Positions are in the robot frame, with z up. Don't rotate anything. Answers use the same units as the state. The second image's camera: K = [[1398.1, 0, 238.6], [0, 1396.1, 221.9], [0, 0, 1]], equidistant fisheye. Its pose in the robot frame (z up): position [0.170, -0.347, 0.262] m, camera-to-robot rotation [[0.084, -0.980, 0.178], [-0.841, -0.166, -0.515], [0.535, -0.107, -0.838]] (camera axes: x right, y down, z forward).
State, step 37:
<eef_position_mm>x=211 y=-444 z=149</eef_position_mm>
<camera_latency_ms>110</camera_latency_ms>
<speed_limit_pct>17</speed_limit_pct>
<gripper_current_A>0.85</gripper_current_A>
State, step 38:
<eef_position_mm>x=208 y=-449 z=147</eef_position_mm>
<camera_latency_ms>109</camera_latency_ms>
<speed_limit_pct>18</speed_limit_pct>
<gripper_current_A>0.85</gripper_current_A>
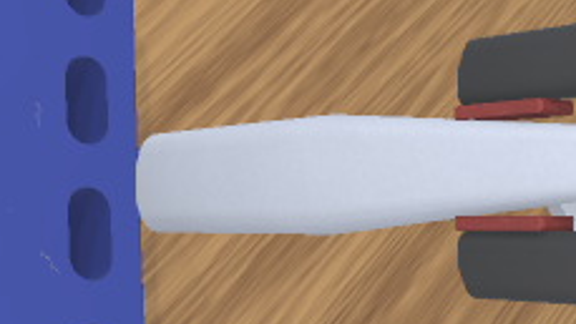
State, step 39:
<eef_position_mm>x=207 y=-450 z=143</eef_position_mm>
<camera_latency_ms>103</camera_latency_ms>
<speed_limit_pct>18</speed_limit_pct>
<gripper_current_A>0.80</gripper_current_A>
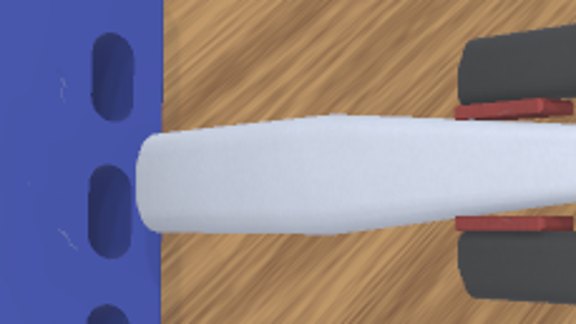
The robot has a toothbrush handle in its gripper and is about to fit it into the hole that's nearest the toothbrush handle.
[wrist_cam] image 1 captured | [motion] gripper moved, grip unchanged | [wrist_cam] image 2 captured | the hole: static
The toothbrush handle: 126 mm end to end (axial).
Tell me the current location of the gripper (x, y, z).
x=207 y=-450 z=143
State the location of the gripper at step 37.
x=211 y=-444 z=149
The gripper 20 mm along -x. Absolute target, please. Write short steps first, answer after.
Now at x=207 y=-450 z=143
Move by x=-20 y=0 z=0
x: 207 - 20 = 187
y: -450 + 0 = -450
z: 143 + 0 = 143
Answer: x=187 y=-450 z=143
